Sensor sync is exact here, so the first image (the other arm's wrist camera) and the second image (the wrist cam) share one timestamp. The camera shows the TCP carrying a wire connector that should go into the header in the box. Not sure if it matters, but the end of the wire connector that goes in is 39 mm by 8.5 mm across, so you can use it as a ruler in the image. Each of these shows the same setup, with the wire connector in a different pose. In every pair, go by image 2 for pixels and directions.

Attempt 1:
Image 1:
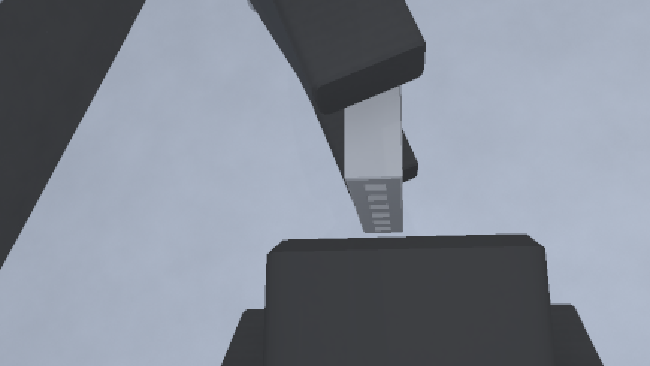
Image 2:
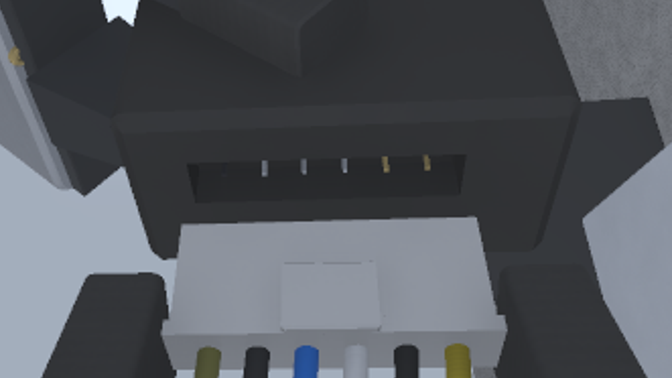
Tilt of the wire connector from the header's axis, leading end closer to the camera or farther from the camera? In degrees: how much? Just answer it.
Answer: 0.0°
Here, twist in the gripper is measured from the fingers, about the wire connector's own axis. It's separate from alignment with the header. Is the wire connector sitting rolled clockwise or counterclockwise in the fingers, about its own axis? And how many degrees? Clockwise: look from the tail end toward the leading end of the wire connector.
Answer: 0.0°
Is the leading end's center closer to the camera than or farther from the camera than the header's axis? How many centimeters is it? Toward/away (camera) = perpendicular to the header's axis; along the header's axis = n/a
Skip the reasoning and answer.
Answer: 0.0 cm
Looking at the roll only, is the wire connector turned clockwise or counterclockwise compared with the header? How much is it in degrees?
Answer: 0.0°
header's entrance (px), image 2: (325,179)
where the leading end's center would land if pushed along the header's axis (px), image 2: (325,179)
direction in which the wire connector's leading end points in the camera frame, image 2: [0.03, -0.71, 0.70]

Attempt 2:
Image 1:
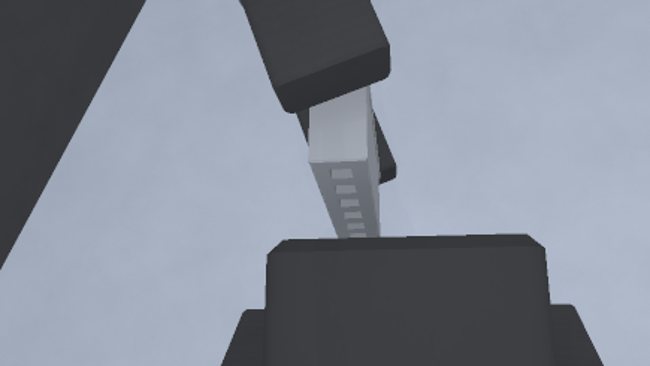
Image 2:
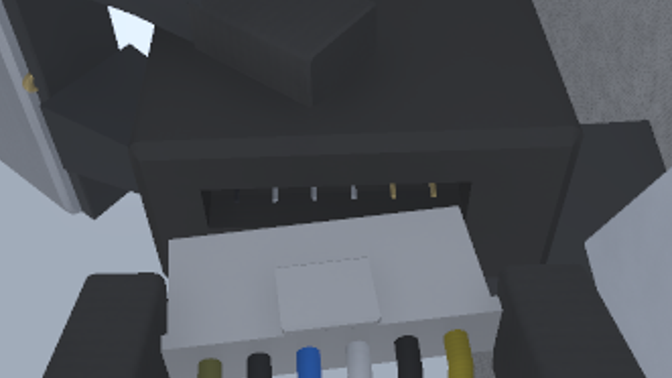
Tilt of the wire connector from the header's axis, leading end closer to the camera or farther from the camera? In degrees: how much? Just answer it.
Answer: farther, 0.6°
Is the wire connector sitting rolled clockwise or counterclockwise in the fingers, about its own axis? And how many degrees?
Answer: 0.0°
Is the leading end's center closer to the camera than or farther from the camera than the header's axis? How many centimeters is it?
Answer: closer, 0.5 cm
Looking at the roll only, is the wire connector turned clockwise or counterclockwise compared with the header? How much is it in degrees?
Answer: 0.0°
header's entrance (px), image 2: (334,206)
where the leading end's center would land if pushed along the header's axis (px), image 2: (313,185)
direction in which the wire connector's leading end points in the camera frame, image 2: [-0.08, -0.67, 0.73]

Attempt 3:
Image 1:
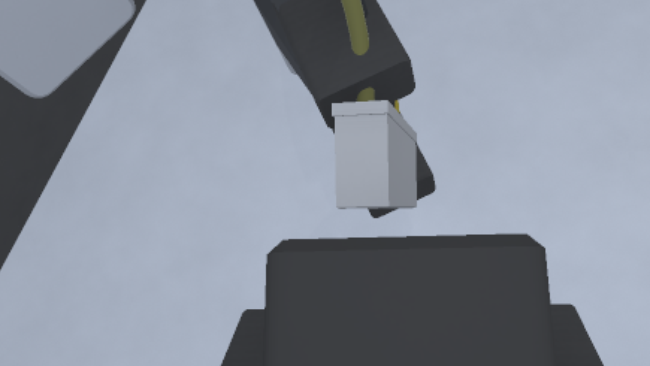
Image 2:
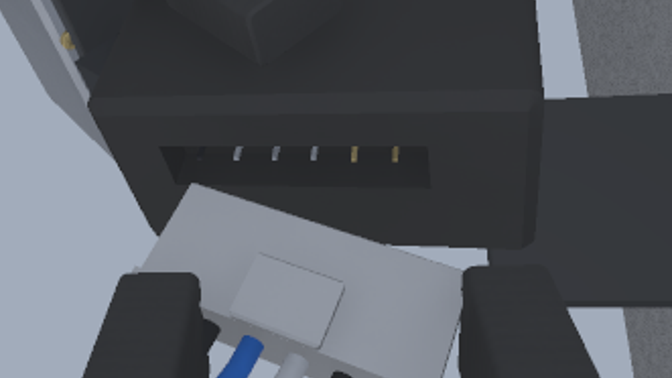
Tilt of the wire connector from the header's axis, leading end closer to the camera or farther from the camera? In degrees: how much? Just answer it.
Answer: closer, 4.4°
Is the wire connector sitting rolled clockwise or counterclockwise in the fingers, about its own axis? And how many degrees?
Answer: counterclockwise, 0.1°
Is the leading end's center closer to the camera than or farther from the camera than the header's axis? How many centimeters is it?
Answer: closer, 0.1 cm
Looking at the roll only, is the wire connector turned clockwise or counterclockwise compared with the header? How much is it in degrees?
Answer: clockwise, 7.8°
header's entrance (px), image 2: (292,167)
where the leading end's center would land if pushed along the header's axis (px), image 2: (335,169)
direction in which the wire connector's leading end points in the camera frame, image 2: [0.41, -0.71, 0.57]
